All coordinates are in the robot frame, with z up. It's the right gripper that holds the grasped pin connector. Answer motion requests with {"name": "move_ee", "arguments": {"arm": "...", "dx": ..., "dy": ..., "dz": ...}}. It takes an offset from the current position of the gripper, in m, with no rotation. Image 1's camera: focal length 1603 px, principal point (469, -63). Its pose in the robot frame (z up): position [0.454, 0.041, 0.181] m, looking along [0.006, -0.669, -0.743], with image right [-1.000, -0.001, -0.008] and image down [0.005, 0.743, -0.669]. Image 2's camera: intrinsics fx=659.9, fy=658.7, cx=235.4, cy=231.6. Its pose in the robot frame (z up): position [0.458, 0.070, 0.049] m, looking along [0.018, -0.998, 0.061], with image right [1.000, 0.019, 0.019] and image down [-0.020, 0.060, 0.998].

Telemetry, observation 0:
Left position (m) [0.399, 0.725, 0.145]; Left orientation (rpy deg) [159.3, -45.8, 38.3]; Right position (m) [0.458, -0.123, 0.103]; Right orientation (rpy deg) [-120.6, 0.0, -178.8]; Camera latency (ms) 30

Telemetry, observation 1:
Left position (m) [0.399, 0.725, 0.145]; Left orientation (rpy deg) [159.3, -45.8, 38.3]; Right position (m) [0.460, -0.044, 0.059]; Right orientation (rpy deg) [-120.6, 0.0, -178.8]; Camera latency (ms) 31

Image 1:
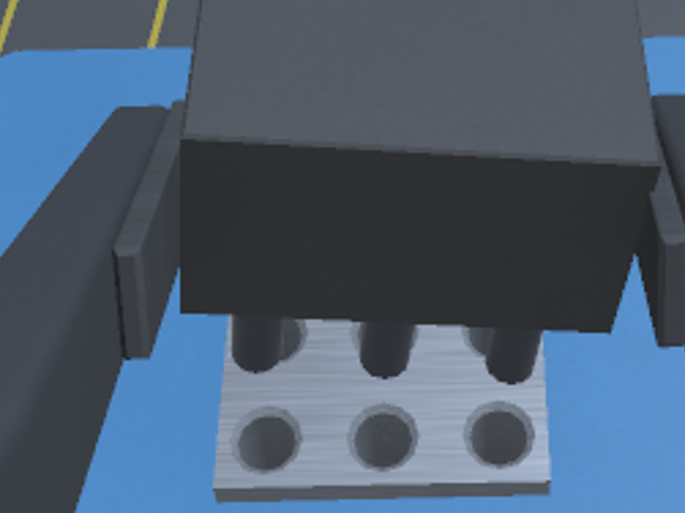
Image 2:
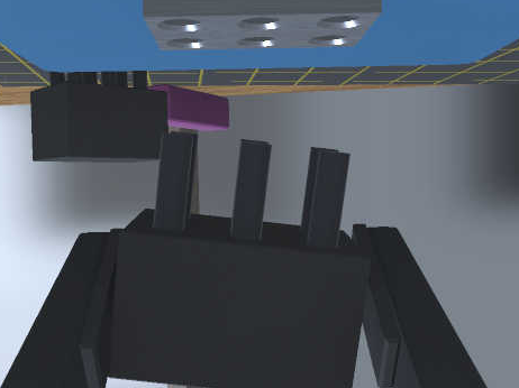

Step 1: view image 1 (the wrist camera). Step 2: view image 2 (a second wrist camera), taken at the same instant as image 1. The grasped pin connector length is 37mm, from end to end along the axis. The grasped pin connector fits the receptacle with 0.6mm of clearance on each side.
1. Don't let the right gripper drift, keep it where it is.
{"name": "move_ee", "arguments": {"arm": "right", "dx": 0.000, "dy": 0.000, "dz": 0.000}}
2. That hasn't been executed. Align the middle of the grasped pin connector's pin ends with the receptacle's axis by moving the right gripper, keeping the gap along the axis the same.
{"name": "move_ee", "arguments": {"arm": "right", "dx": 0.001, "dy": 0.000, "dz": 0.000}}
